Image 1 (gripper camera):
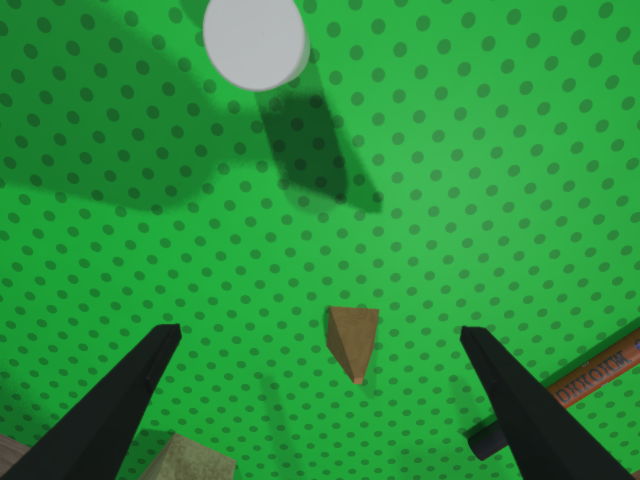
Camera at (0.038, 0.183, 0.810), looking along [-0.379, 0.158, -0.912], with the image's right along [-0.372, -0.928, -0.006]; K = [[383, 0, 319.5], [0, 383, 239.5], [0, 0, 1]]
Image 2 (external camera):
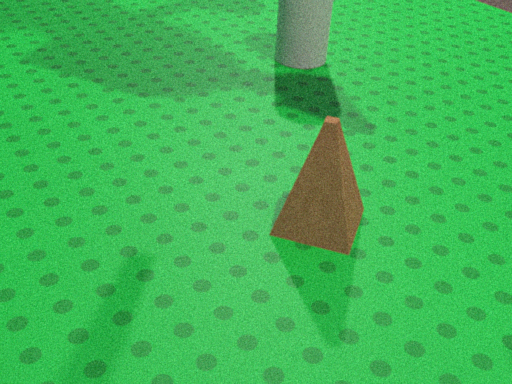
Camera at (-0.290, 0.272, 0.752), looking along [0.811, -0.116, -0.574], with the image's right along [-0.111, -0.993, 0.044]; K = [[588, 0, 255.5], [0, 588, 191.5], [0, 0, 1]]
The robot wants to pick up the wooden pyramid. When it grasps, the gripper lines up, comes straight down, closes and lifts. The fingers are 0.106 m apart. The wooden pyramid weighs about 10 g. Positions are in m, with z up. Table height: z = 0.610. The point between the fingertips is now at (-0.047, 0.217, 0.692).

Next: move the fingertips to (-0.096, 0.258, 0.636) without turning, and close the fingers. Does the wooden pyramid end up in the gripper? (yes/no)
yes

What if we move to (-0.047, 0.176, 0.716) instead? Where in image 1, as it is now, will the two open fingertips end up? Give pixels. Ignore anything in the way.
(272, 338) and (620, 341)

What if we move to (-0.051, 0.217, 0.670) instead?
(202, 305) and (446, 307)

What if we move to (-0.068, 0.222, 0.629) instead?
(230, 291) and (422, 292)

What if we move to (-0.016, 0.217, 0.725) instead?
(82, 322) and (474, 325)

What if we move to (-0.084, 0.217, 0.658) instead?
(242, 344) and (456, 346)

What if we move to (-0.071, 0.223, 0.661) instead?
(218, 333) and (439, 335)

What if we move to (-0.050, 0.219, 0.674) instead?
(194, 311) and (443, 313)
